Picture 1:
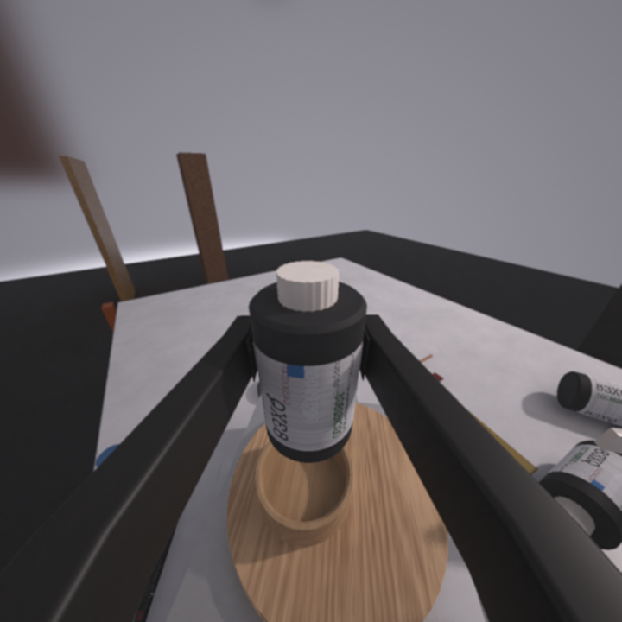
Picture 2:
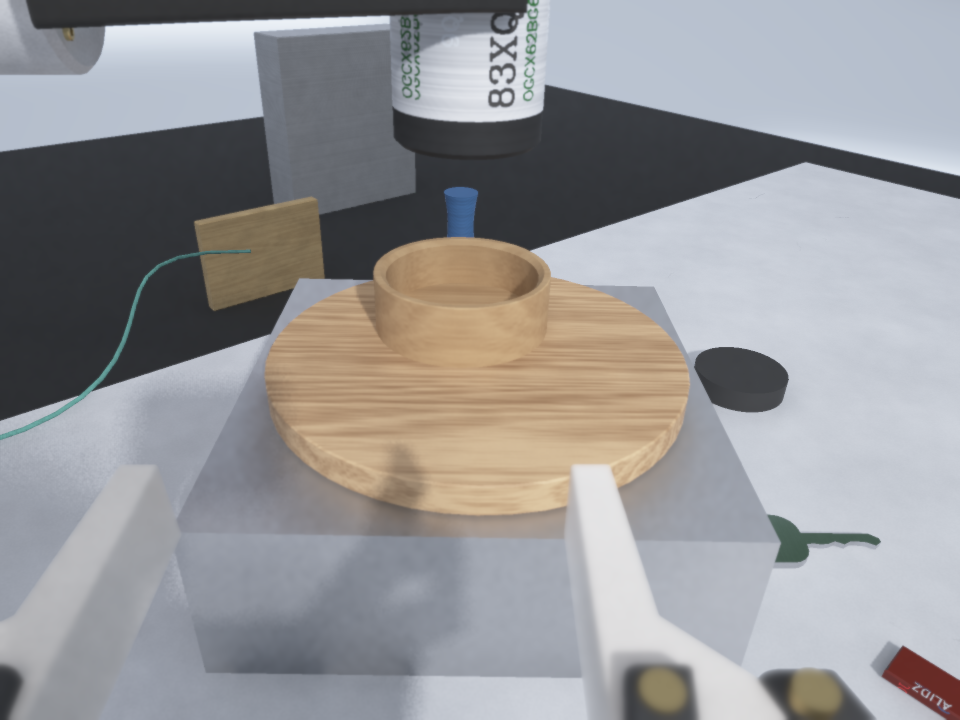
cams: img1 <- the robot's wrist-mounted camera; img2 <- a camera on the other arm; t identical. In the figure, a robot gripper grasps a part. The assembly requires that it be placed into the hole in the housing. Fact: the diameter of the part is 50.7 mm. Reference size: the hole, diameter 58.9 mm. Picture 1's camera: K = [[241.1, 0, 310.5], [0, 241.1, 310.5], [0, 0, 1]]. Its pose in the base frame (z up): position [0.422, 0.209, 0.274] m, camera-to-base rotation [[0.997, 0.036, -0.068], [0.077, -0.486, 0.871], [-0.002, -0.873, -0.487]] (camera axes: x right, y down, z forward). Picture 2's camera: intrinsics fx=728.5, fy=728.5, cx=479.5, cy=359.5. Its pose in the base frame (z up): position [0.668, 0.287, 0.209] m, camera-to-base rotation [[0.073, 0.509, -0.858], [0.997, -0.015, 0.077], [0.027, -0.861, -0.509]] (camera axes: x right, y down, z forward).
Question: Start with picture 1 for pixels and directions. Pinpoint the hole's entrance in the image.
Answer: (304, 467)
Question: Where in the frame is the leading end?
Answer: (309, 421)
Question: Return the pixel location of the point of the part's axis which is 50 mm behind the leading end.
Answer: (308, 355)
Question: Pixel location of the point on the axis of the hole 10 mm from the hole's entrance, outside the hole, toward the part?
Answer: (304, 459)
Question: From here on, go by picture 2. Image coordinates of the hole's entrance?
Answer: (462, 268)
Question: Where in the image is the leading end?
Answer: (467, 141)
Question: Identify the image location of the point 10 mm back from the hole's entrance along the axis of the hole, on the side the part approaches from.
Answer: (463, 244)
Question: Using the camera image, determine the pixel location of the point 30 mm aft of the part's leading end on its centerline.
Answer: (468, 48)
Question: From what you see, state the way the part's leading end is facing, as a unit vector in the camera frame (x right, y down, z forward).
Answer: [-0.03, 0.86, 0.51]
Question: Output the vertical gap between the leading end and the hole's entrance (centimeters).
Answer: 4.91 cm
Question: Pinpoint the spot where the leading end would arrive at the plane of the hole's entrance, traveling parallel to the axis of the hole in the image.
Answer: (465, 272)
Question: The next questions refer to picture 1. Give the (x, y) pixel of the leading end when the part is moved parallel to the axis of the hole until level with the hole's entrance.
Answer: (309, 466)
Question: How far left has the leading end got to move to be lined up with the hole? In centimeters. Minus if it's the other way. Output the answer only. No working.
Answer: 0.35
